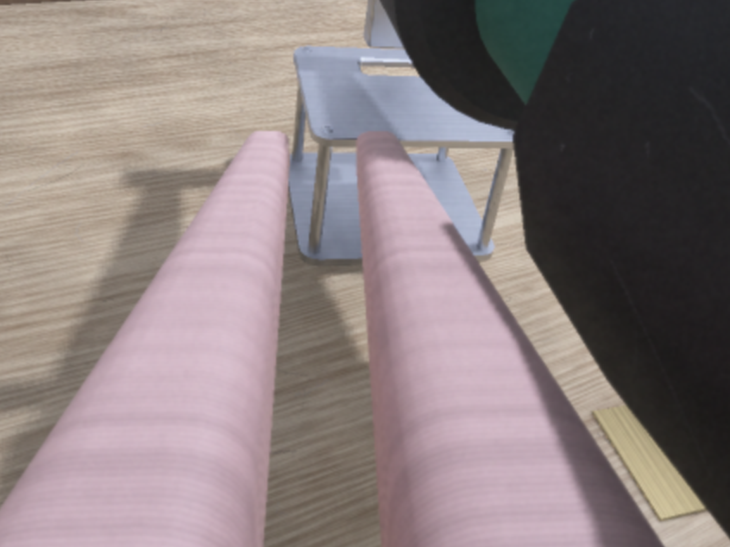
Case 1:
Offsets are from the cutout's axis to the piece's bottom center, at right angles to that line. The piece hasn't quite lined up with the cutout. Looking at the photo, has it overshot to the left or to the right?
It has overshot to the left.
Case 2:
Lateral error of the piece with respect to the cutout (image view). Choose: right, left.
Left
